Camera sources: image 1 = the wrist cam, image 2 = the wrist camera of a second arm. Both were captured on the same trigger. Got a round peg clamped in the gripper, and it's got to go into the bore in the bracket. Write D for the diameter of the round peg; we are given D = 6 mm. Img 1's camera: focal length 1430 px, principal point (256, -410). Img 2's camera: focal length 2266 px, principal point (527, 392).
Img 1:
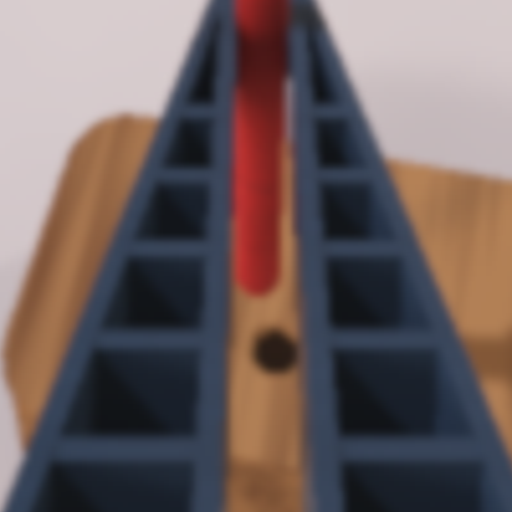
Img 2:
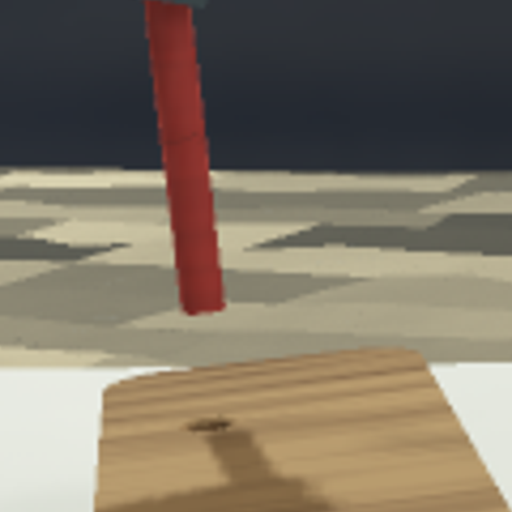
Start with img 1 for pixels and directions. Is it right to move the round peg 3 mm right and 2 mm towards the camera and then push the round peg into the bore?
Yes. It's already straight, so go ahead.
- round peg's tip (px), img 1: (258, 274)
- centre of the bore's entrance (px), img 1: (276, 348)
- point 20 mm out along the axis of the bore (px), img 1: (277, 266)
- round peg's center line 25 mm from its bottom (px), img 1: (260, 161)
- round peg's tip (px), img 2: (203, 309)
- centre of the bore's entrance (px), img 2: (208, 424)
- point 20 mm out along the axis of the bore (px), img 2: (191, 280)
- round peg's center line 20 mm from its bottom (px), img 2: (186, 163)
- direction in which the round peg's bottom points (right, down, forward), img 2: [0.08, 0.97, 0.25]
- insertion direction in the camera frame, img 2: [0.08, 0.97, 0.24]
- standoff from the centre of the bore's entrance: 15 mm
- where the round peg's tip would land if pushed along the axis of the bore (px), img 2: (216, 418)
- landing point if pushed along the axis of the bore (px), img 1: (258, 336)

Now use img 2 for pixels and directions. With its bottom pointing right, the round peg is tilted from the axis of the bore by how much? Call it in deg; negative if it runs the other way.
0

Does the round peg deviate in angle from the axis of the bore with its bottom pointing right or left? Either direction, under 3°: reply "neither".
neither

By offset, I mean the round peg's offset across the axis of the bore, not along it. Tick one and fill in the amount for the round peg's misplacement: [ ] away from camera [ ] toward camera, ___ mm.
Away from camera, 3 mm
